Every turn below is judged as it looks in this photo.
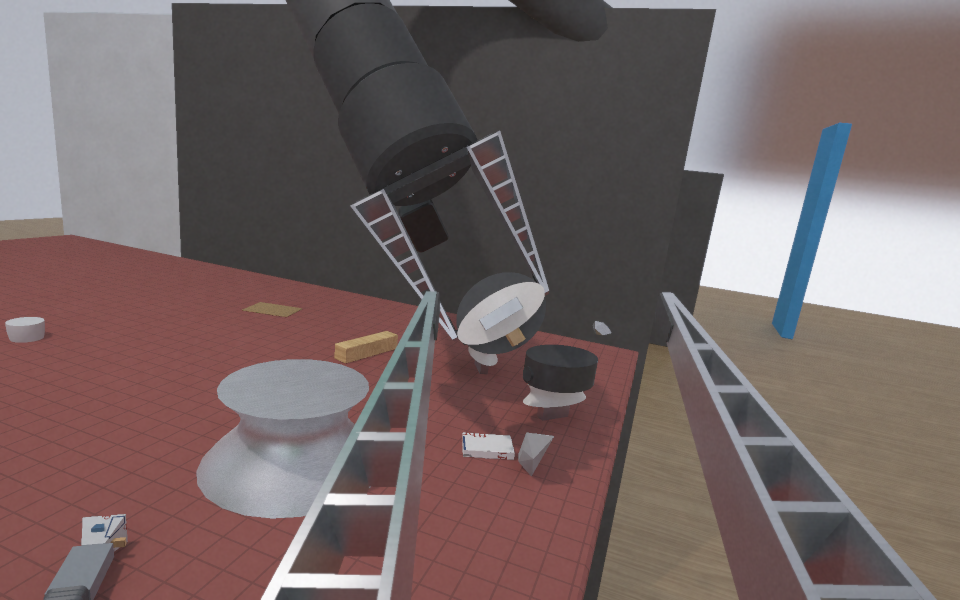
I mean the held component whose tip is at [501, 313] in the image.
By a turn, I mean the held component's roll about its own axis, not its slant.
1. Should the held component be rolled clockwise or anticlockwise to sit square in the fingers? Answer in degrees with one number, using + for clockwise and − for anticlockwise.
5
